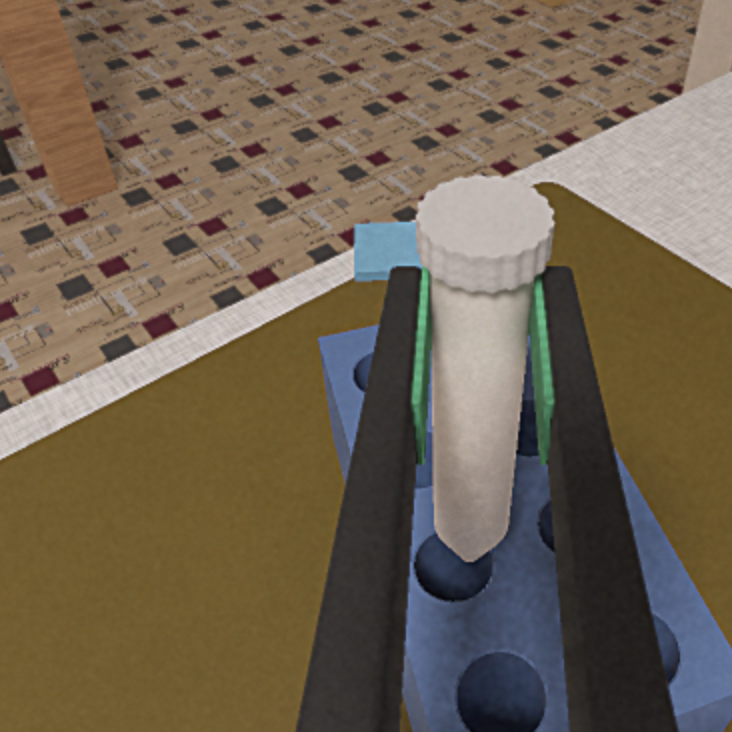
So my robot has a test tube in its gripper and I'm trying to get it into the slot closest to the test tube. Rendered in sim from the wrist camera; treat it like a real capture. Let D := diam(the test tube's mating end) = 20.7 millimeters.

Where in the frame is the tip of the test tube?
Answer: (469, 554)
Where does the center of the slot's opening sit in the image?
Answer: (453, 562)
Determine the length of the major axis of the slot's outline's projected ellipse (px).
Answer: 79
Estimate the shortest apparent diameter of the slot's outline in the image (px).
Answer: 72
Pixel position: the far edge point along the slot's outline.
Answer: (455, 527)
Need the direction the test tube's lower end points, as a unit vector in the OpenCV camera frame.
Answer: [-0.03, 0.73, 0.68]
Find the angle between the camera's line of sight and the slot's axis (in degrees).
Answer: 29
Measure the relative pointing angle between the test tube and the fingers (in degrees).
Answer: 88
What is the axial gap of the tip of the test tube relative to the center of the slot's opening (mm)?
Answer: 6.4
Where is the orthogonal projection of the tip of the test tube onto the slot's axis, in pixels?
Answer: (454, 551)
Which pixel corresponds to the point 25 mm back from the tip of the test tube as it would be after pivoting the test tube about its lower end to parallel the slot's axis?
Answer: (471, 506)
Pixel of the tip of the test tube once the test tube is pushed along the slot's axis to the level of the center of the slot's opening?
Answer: (469, 565)
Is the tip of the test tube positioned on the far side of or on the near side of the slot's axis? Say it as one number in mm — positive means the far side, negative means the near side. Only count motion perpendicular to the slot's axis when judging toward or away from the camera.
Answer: -0.7
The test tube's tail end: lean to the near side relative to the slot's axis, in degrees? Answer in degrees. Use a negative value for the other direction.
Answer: 0
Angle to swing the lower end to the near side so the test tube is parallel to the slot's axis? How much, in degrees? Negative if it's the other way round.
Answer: 0
